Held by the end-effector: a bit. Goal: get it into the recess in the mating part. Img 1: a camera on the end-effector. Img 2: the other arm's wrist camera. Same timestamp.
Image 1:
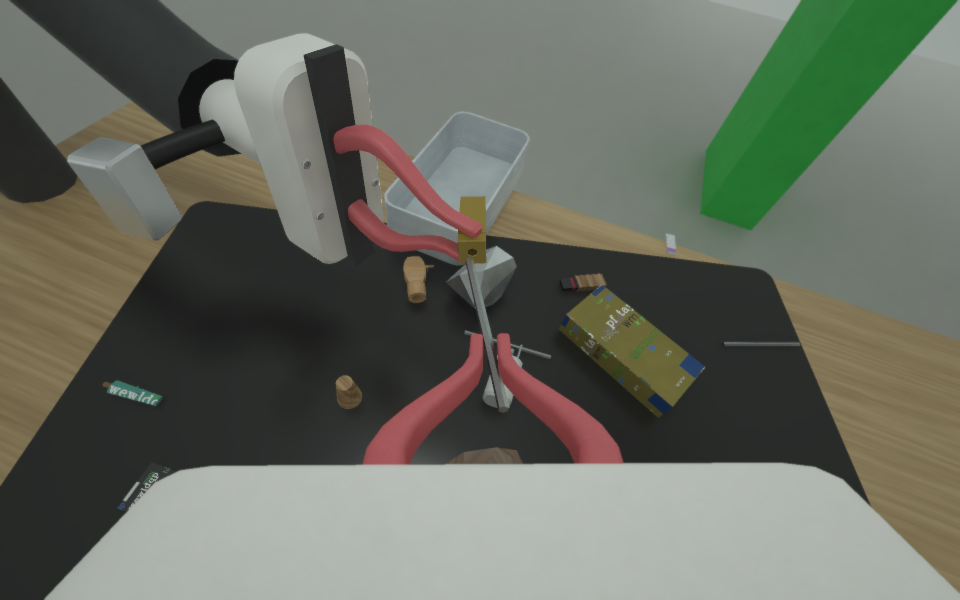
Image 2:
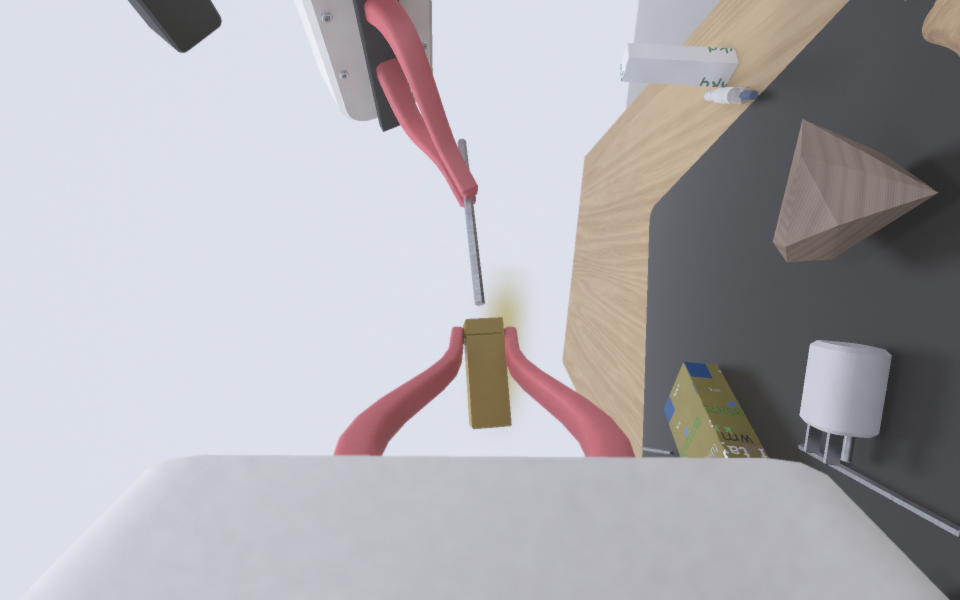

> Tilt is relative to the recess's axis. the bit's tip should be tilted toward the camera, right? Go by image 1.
yes
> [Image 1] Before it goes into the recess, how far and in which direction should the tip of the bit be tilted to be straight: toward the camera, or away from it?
1.7° toward the camera
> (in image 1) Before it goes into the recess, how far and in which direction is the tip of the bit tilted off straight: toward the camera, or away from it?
1.7° away from the camera
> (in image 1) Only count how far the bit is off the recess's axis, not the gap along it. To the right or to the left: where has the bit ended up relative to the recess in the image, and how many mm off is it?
To the left, 1 mm
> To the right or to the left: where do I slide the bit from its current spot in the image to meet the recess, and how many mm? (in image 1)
To the right, 1 mm
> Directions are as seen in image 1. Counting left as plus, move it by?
-1 mm
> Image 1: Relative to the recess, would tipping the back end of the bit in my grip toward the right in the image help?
No
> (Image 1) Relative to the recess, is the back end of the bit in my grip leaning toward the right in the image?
Yes
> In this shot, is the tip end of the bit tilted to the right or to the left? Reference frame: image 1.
It's tilted to the left.
